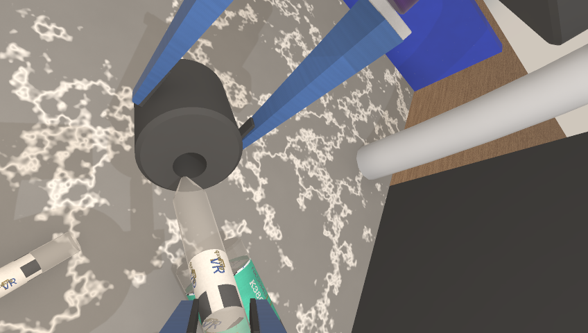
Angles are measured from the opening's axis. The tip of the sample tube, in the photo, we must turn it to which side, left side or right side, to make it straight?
right
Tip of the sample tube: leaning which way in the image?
Left
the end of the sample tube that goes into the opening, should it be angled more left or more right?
right
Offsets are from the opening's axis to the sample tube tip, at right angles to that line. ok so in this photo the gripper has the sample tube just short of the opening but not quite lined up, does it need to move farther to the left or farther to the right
farther to the right
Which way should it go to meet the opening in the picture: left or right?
Right
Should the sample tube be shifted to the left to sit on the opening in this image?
No
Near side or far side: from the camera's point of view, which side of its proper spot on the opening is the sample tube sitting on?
Far side
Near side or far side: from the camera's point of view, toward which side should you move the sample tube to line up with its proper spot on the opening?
Near side
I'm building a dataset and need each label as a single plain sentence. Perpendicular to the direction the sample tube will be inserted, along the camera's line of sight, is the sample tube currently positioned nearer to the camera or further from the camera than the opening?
It is positioned further from the camera.
